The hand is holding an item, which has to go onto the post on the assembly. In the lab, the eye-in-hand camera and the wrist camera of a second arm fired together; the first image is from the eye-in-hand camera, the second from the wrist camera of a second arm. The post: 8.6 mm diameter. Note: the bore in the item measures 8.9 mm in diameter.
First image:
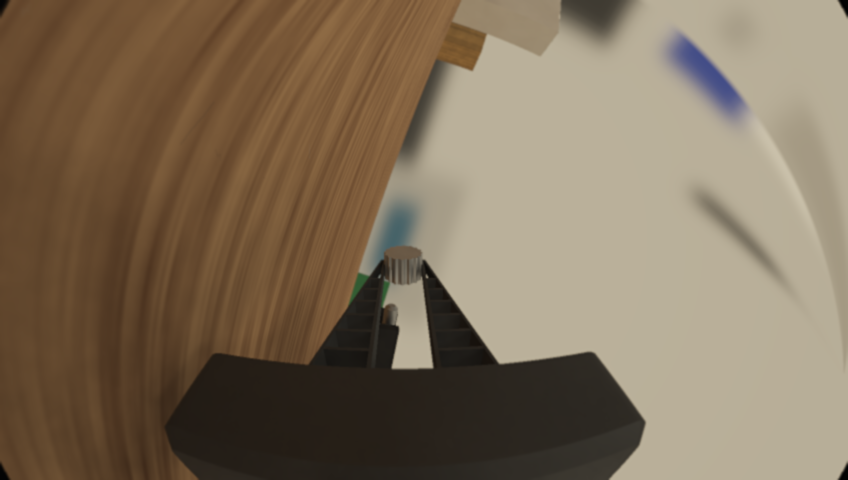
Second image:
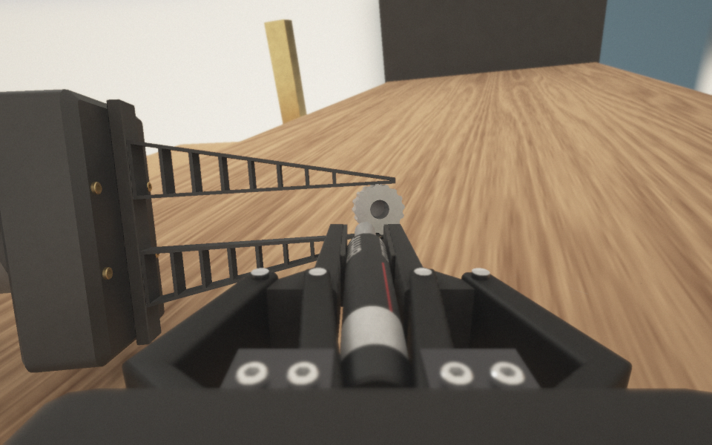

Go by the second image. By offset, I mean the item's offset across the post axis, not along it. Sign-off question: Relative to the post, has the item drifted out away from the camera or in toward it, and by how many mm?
In toward the camera, 3 mm

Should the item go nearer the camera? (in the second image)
No

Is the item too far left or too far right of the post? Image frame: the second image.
right

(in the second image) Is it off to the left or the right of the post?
right

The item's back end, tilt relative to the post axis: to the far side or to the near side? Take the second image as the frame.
far side

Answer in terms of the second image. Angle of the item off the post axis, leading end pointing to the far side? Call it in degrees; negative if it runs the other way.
-10

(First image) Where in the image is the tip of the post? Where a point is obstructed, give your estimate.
[392, 305]

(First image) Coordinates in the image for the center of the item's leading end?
[403, 276]

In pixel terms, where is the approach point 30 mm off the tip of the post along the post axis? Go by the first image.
[400, 260]

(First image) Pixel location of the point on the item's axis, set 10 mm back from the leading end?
[403, 262]

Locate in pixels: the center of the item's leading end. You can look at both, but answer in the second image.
[379, 209]

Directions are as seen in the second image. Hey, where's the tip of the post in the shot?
[364, 230]

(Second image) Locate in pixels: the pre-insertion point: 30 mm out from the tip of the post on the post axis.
[363, 211]

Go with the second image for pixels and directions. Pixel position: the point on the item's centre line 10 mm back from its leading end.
[376, 208]

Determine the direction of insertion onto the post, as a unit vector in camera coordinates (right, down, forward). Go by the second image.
[0.00, 0.30, -0.96]

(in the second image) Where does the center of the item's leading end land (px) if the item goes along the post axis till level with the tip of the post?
[382, 220]

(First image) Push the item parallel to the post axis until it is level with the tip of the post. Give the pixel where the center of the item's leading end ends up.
[398, 301]
